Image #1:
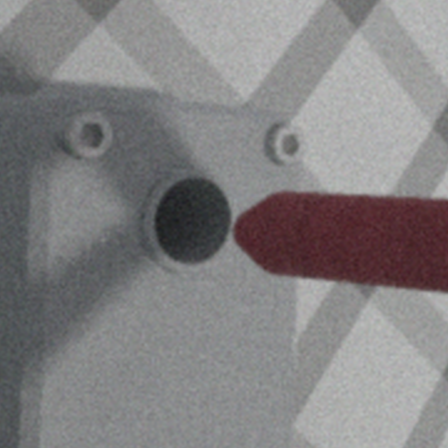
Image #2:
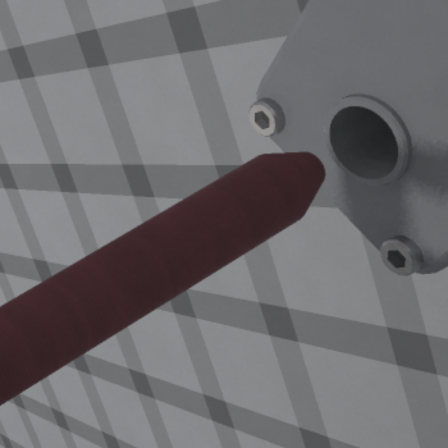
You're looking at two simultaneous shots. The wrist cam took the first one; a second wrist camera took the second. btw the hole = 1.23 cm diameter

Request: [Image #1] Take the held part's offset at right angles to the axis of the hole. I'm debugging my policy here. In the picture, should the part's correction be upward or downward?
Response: Upward
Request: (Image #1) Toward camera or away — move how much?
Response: 0.7 mm toward the camera.
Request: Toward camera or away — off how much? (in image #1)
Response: 0.7 mm away from the camera.
